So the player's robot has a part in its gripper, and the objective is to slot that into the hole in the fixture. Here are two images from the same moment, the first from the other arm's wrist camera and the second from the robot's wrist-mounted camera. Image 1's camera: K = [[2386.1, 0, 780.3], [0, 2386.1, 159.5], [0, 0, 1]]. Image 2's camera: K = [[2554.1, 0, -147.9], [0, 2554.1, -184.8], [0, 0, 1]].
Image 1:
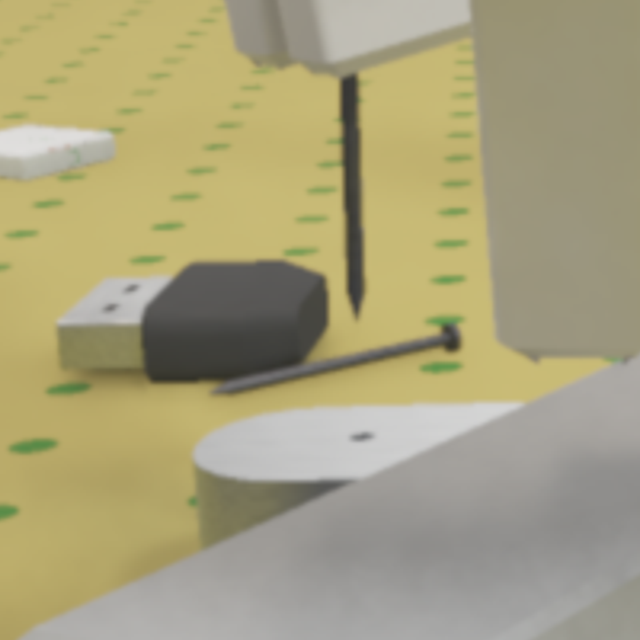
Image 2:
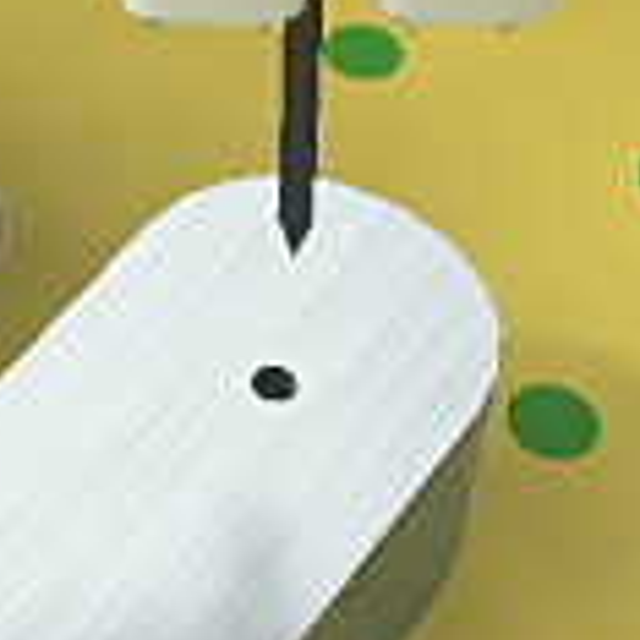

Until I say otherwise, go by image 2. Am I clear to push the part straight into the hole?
Not yet. Swing the part's rear end 3 degrees right, pivoting on its bottom. Then push it straight in.
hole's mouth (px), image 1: [362, 436]
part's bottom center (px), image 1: [356, 320]
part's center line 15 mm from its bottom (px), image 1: [351, 162]
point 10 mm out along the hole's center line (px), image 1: [355, 332]
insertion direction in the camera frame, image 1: [0.03, 0.98, 0.20]
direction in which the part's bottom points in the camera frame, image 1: [-0.01, 0.97, 0.23]
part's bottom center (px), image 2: [294, 254]
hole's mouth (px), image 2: [274, 384]
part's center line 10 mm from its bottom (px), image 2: [299, 119]
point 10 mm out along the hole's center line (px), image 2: [288, 262]
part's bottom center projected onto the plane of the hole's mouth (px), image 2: [278, 388]
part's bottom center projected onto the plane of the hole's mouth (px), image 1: [364, 435]
